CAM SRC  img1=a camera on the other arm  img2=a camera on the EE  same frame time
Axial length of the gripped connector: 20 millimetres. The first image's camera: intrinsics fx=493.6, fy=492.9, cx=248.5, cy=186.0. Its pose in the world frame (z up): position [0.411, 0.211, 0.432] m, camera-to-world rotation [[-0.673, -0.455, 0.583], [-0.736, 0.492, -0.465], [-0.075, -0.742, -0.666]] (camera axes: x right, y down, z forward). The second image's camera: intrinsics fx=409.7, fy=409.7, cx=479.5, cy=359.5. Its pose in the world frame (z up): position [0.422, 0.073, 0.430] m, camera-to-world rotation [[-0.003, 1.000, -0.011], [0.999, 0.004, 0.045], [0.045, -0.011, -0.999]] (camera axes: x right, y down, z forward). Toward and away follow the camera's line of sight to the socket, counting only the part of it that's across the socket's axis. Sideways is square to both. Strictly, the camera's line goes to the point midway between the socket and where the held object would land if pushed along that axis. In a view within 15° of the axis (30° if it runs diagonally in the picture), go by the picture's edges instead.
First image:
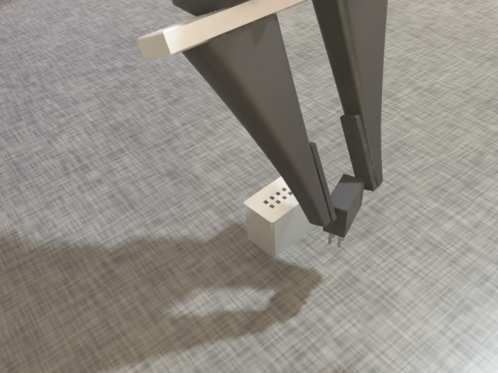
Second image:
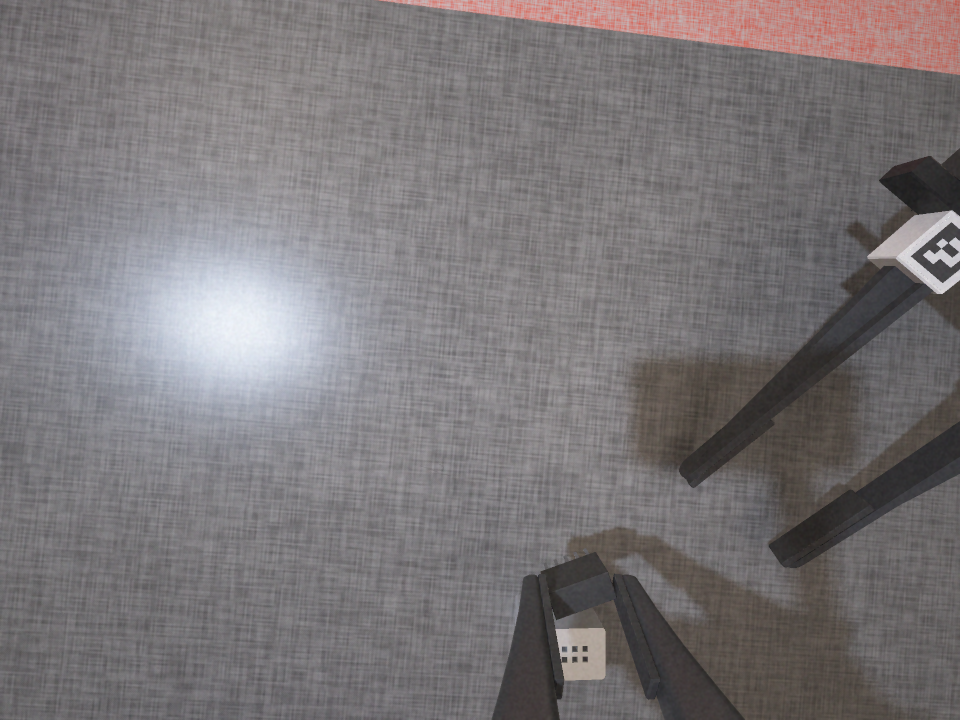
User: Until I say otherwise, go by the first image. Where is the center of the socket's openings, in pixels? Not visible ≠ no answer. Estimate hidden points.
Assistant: (281, 195)

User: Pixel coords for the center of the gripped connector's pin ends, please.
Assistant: (341, 232)

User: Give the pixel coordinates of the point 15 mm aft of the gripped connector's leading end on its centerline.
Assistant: (344, 202)

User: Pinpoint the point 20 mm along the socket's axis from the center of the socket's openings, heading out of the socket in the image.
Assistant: (279, 157)

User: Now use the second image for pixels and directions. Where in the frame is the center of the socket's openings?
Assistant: (564, 654)

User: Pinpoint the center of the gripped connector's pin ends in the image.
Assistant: (566, 562)

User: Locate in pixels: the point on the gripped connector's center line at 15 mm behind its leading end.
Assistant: (578, 586)

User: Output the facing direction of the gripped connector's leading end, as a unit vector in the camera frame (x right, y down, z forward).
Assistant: [-0.01, 0.01, 1.00]

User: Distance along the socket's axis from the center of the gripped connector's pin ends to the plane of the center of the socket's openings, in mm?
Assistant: 1.6 mm

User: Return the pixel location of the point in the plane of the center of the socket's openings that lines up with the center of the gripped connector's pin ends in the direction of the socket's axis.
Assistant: (565, 559)

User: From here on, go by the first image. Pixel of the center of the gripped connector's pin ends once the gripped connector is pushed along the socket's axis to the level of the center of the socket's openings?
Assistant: (340, 235)

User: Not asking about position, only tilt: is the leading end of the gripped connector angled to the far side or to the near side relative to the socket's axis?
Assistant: near side

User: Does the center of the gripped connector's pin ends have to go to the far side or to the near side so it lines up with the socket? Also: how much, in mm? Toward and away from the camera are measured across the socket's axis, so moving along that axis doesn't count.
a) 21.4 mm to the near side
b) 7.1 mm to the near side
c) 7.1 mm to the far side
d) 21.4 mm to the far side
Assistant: d

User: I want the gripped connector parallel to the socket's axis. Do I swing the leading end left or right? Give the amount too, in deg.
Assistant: 1° right

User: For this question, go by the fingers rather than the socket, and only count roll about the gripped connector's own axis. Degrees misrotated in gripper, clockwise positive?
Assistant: -20°

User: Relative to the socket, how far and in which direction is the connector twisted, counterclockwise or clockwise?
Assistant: It's twisted 20° counterclockwise.

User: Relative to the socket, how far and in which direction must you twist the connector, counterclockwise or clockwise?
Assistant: Twist it 20° clockwise.

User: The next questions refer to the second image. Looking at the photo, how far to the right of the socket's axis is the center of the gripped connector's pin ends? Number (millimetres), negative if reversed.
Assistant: +12.8
